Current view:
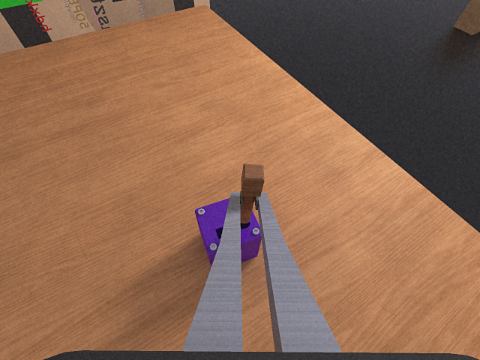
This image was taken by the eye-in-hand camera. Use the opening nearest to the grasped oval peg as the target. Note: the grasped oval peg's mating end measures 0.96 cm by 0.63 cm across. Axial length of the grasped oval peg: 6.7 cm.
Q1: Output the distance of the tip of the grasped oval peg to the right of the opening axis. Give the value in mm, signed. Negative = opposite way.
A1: 0
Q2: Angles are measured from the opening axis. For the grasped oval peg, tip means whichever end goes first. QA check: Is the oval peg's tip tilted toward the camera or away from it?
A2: The tip is tilted 3° toward the camera.
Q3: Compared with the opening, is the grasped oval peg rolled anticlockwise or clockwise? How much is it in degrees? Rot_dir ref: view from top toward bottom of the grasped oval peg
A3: 22° clockwise
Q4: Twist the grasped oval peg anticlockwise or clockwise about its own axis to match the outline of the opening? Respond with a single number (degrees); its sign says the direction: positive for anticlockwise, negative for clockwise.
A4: 22
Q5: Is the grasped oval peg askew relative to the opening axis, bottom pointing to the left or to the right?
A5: left
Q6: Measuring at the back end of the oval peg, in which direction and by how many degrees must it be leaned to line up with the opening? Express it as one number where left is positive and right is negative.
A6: +3°
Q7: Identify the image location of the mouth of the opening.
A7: [244, 224]
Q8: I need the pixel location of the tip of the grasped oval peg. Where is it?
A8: [244, 220]
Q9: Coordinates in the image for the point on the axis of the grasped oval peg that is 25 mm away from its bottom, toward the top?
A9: [247, 204]
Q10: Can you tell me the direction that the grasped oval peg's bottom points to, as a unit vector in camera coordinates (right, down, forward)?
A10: [-0.08, 0.60, 0.80]
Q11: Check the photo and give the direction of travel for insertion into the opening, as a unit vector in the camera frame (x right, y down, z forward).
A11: [-0.02, 0.56, 0.83]
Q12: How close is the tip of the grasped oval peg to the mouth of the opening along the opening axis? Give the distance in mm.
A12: 10 mm
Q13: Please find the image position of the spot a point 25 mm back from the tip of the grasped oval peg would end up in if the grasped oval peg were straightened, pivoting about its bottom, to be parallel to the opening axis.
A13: [245, 206]
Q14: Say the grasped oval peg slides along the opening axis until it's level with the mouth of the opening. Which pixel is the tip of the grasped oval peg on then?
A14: [243, 224]
